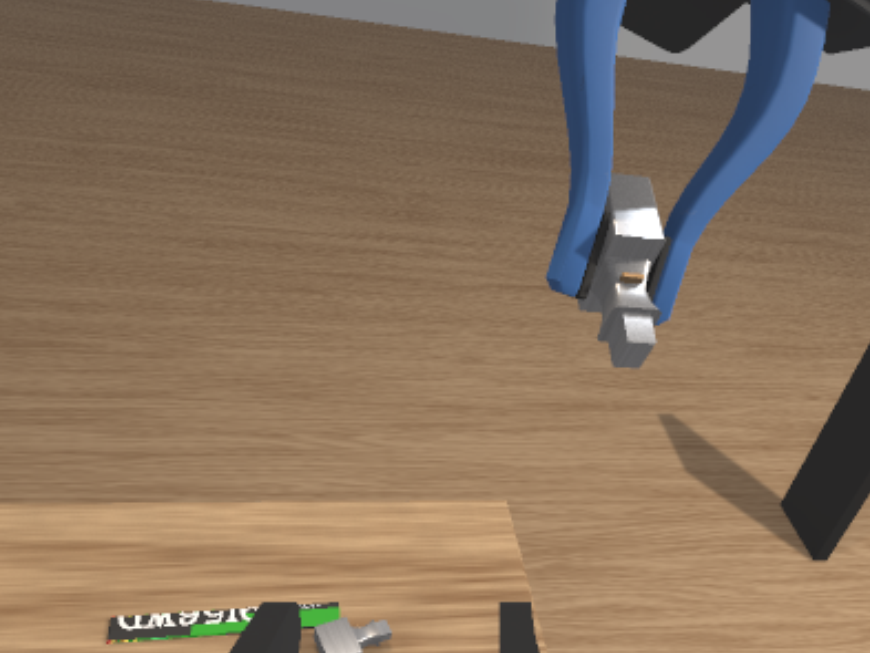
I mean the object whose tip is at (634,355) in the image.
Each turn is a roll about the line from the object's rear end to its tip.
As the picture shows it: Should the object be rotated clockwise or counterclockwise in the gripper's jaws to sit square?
clockwise

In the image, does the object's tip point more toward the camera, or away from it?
toward

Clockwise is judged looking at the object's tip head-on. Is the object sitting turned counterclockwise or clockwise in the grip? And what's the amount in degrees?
counterclockwise, 19 degrees

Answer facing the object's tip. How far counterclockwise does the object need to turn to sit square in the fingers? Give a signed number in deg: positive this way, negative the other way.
-19
